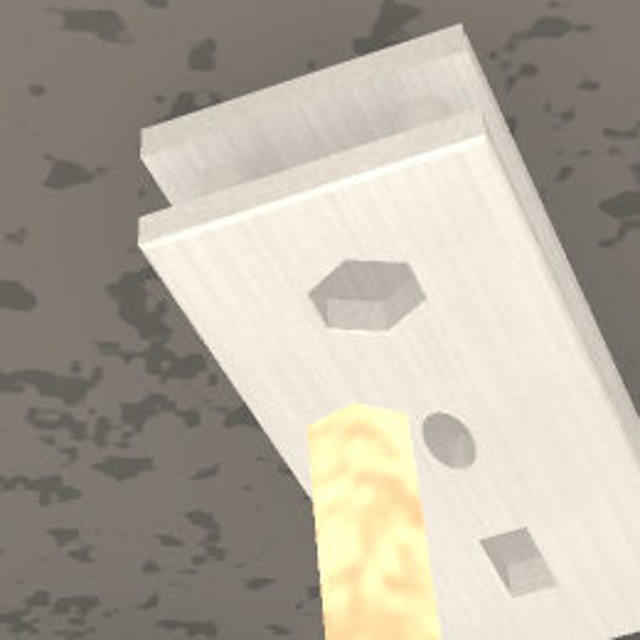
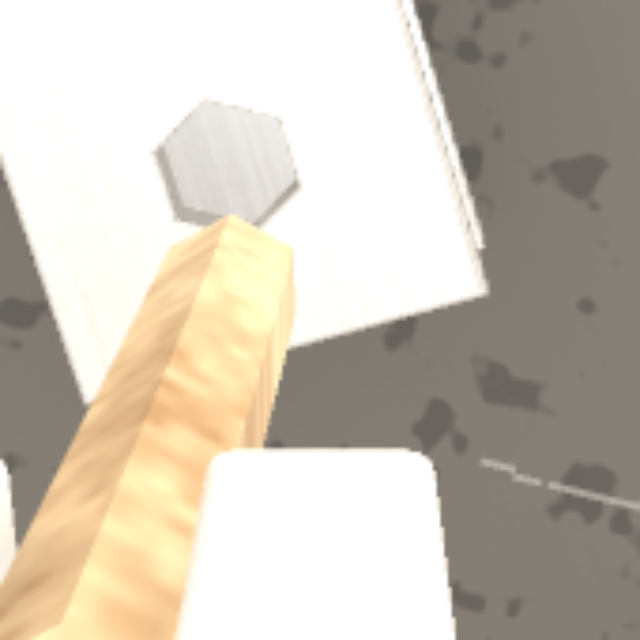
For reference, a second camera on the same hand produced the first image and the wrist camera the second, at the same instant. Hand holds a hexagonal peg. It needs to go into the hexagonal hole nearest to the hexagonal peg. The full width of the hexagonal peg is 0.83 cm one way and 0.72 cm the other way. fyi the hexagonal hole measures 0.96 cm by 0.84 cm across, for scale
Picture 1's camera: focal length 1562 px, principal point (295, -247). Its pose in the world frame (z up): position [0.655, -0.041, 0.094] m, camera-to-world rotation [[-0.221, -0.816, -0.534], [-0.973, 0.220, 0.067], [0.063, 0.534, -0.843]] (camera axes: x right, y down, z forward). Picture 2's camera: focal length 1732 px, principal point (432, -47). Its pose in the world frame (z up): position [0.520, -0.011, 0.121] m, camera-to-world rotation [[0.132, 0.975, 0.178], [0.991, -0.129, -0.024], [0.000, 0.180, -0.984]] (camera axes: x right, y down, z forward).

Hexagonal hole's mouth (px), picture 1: (367, 298)
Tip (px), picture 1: (359, 437)
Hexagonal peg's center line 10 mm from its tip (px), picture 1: (375, 575)
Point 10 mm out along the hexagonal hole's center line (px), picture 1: (381, 410)
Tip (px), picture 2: (232, 282)
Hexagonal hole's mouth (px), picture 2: (226, 170)
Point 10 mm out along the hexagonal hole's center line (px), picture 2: (207, 221)
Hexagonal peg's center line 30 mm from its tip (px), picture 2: (140, 536)
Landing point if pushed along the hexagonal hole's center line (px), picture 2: (256, 206)
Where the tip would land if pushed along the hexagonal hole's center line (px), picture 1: (342, 280)

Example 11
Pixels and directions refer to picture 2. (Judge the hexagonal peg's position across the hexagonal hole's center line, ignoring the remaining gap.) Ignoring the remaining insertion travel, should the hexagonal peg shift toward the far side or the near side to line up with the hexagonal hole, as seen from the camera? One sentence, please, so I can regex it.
It should shift toward the near side.

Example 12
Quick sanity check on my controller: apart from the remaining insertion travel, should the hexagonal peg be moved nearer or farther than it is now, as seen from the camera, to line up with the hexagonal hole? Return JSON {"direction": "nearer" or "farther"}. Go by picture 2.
{"direction": "nearer"}

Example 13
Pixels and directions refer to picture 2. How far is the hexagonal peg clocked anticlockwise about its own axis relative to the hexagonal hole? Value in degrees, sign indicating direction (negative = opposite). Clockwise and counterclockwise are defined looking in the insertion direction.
-16

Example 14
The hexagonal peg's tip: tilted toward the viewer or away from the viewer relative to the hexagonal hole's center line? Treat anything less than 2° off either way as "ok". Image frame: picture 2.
ok

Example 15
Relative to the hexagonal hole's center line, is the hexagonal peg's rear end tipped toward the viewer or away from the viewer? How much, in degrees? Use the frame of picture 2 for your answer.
Toward, 1°
